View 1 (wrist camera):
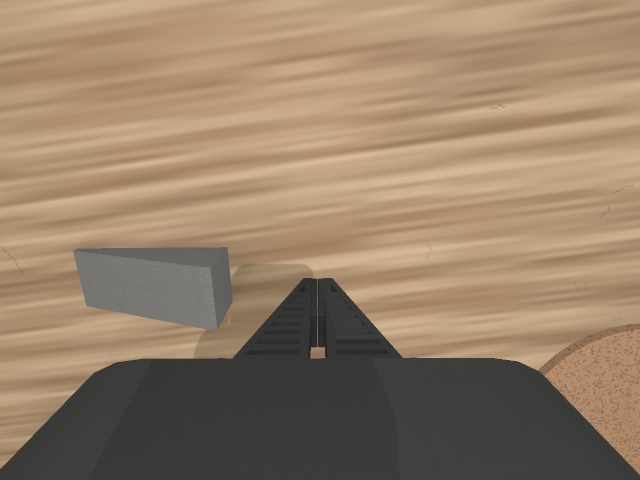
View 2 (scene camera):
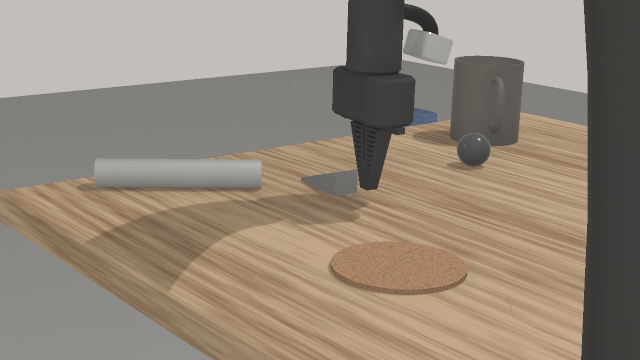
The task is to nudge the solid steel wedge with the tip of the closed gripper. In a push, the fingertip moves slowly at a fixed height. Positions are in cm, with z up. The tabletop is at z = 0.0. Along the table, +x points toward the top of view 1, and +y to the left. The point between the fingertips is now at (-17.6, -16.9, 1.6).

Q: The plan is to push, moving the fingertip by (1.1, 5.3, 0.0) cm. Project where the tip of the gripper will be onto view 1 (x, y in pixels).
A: (176, 264)

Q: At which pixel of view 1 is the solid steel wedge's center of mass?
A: (168, 283)

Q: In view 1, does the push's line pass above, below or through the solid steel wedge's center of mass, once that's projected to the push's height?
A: Above it

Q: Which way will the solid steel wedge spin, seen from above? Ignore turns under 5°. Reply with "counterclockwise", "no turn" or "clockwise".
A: counterclockwise
